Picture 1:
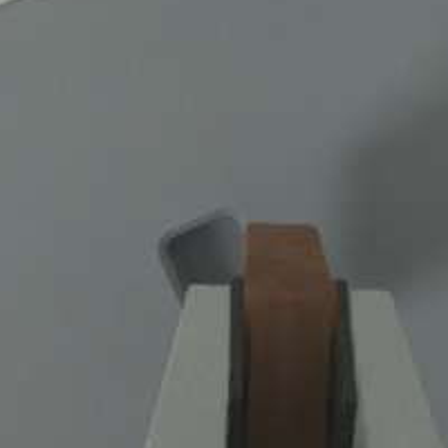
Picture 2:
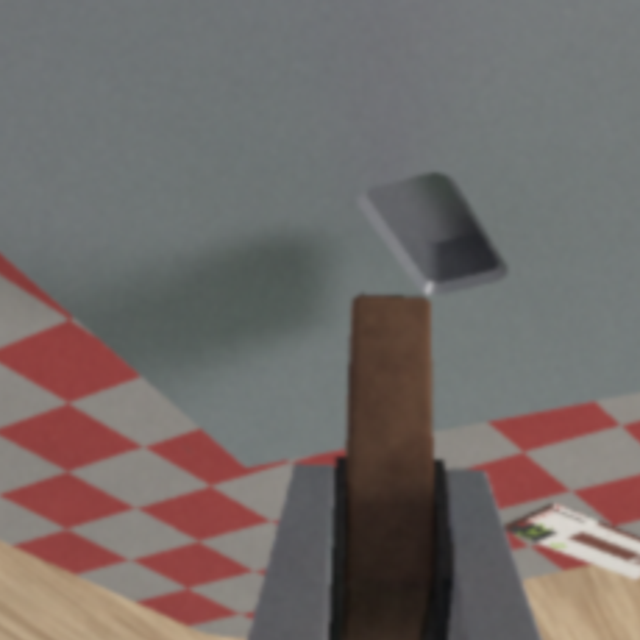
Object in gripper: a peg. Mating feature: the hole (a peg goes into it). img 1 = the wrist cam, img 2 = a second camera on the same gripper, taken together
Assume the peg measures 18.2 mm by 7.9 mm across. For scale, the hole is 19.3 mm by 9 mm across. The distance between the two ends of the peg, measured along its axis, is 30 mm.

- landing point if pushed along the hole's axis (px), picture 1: [275, 281]
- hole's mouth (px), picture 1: [231, 303]
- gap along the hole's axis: 12 mm
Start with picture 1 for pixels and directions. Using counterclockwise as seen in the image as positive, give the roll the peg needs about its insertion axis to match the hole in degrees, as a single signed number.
26
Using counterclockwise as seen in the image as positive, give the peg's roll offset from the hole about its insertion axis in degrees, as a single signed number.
-26
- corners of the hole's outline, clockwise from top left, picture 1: [161, 243], [232, 211], [300, 362], [229, 394]
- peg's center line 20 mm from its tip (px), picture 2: [385, 520]
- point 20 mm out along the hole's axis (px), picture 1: [229, 354]
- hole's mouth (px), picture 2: [435, 237]
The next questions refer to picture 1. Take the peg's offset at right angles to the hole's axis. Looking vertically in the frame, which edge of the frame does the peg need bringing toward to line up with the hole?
The bottom edge
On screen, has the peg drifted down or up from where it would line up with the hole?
Up
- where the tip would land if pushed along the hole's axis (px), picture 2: [388, 250]
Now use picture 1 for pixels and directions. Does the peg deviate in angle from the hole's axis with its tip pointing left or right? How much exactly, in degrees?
0°
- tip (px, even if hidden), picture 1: [278, 307]
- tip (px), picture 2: [387, 340]
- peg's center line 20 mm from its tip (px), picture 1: [284, 364]
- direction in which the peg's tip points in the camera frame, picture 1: [-0.02, -0.02, 1.00]
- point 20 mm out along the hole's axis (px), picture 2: [438, 399]
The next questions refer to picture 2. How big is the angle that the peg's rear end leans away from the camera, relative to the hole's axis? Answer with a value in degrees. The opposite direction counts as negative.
0
